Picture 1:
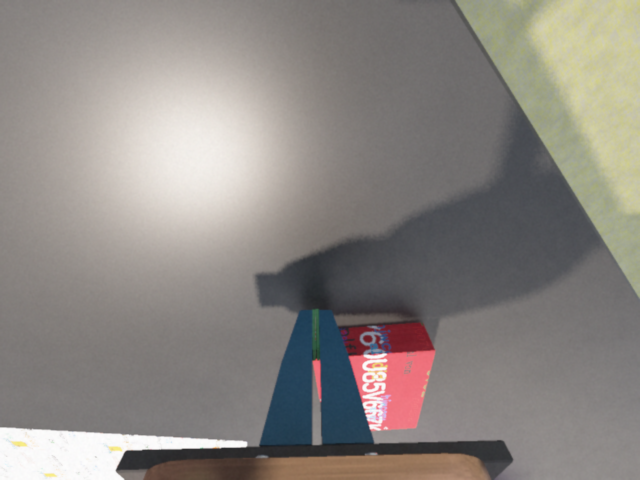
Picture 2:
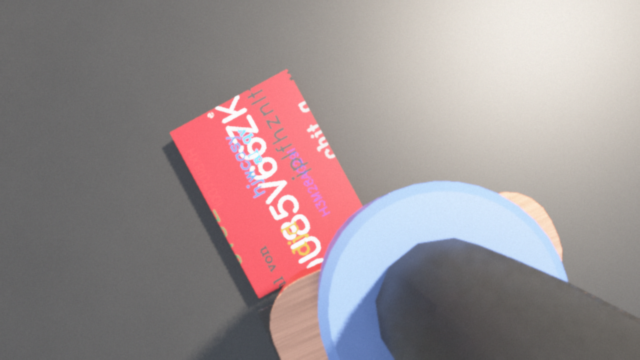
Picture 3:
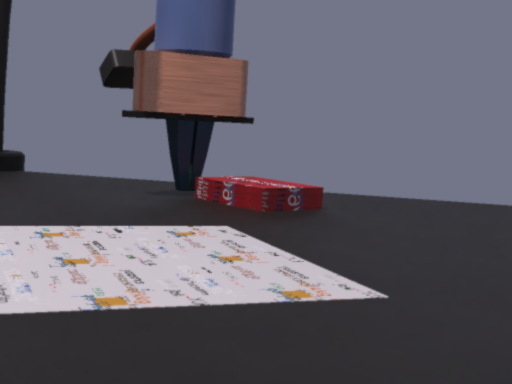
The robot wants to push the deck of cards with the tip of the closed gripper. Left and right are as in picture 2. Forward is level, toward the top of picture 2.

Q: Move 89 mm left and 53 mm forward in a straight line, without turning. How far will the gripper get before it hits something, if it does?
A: About 15 mm
